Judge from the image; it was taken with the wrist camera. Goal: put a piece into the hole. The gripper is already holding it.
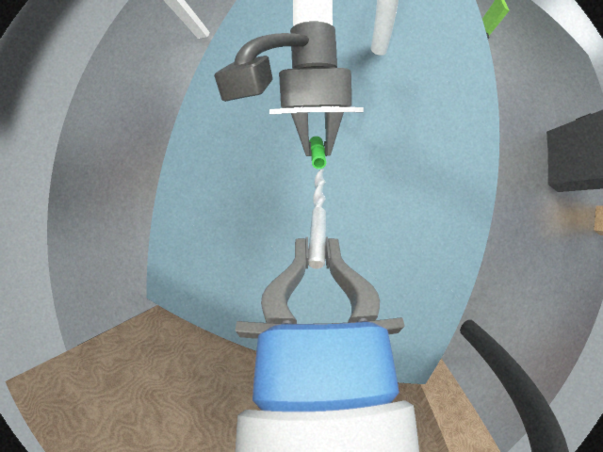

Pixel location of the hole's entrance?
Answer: [319, 162]

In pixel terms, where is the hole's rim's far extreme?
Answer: [319, 167]

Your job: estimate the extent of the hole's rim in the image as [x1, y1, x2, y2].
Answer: [313, 158, 324, 167]

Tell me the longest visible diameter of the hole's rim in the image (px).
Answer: 11 px

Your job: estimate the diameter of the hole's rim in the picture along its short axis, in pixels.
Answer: 10 px

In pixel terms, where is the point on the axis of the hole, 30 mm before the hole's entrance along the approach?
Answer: [321, 176]

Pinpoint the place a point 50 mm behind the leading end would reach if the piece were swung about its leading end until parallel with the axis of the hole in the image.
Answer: [324, 201]

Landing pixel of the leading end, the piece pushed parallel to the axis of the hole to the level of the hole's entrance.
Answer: [319, 164]

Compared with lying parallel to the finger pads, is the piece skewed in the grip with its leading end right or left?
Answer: right

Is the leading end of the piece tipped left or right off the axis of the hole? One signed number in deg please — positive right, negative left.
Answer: +5

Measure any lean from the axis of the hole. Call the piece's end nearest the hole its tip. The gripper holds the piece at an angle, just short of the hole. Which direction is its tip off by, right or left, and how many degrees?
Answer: Right, 5 degrees

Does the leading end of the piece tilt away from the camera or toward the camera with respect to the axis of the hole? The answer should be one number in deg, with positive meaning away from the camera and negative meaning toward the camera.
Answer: +1
